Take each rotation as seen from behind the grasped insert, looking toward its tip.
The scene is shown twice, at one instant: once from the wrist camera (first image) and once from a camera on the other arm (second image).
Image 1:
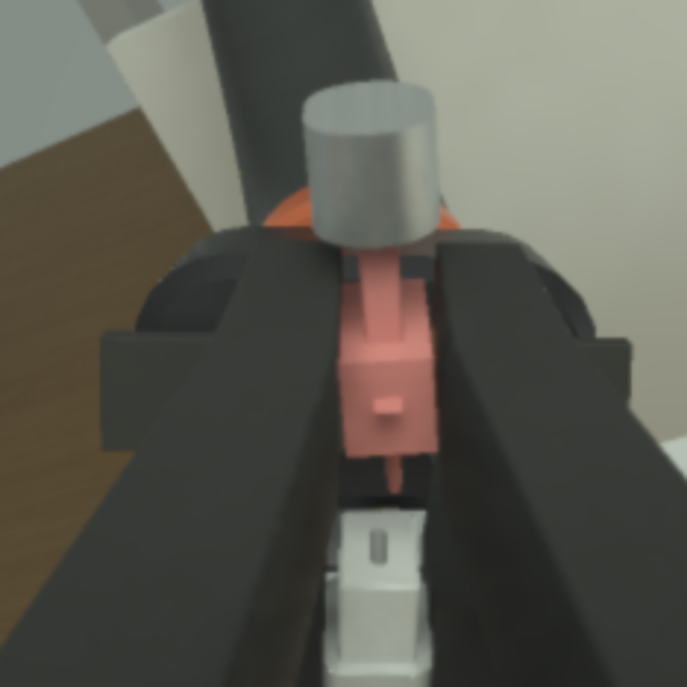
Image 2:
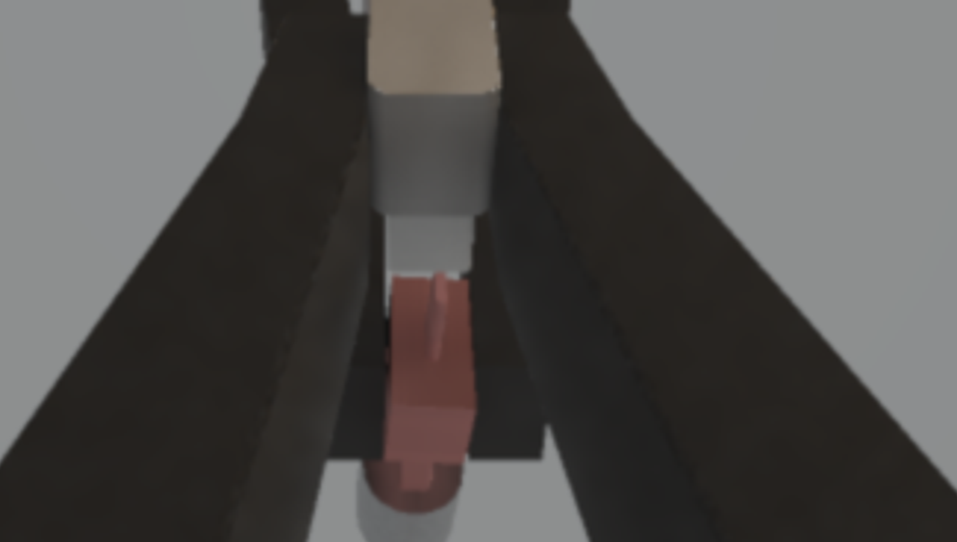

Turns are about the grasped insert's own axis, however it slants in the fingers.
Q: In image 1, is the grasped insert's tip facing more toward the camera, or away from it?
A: Away
